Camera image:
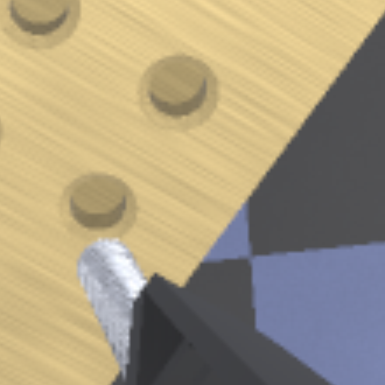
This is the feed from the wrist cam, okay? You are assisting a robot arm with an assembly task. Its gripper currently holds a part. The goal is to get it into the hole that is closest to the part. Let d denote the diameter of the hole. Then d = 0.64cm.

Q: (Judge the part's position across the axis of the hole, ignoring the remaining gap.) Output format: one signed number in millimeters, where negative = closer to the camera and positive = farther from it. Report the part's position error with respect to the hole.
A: -1.9
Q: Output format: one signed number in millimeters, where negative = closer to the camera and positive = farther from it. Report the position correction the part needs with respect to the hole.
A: 1.9
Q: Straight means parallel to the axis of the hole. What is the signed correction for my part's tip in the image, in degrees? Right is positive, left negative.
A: 11°
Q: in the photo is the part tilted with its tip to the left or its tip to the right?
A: left
